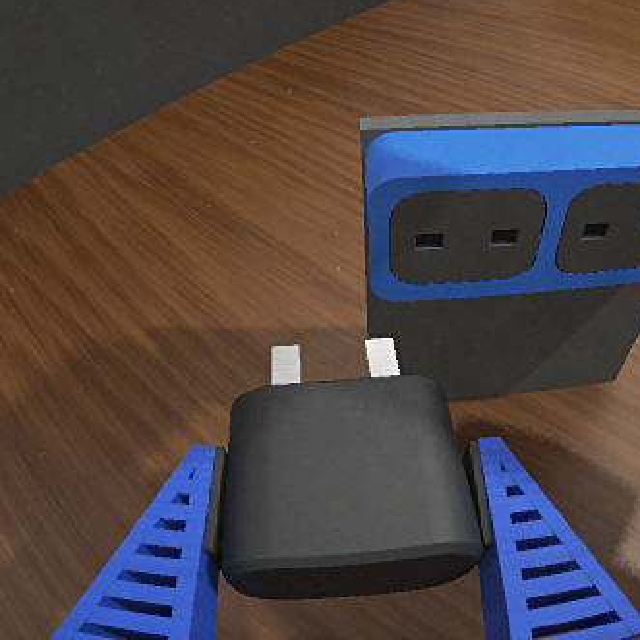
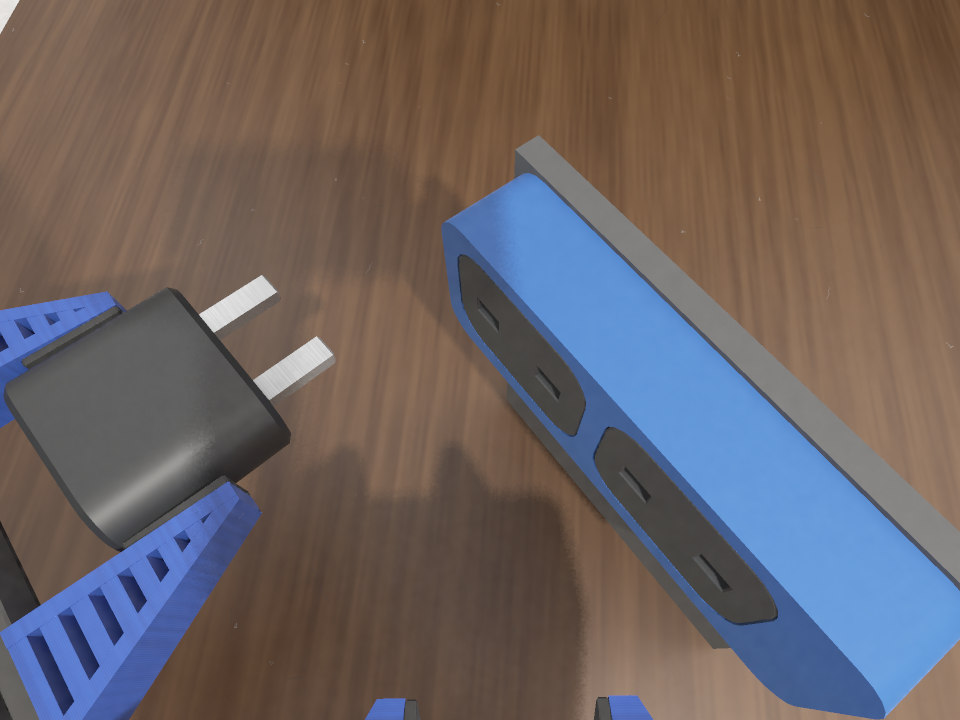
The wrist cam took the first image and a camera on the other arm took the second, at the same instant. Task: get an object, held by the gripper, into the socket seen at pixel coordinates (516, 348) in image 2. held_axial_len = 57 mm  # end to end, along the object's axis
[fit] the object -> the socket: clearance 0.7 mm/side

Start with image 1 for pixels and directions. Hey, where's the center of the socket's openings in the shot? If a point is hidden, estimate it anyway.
(467, 240)
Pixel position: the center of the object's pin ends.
(332, 347)
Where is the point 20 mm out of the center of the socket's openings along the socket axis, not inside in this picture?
(479, 292)
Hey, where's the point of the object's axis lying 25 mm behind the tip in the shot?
(340, 435)
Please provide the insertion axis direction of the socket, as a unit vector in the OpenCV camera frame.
[0.03, -0.59, 0.80]
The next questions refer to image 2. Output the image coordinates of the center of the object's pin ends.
(299, 317)
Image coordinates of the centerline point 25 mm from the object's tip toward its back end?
(206, 379)
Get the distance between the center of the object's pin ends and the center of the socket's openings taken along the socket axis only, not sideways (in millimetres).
36
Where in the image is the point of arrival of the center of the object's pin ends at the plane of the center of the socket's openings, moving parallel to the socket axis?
(423, 240)
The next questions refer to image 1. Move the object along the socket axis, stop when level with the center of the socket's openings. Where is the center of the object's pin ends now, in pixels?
(335, 244)
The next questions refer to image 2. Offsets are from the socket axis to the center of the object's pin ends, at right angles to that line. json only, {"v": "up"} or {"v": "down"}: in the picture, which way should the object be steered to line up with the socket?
{"v": "down"}
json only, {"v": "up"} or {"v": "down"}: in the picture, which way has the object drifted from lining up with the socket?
{"v": "up"}
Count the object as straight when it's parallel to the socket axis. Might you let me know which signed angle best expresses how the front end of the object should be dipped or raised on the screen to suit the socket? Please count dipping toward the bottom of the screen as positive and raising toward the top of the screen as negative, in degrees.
+3°
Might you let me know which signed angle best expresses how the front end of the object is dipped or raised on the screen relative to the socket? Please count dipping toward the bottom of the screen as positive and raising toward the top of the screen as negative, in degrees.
-3°
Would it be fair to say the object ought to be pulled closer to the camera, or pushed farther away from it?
pulled
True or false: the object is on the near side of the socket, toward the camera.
False
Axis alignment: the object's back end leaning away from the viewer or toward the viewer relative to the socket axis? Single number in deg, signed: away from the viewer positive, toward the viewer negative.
-7
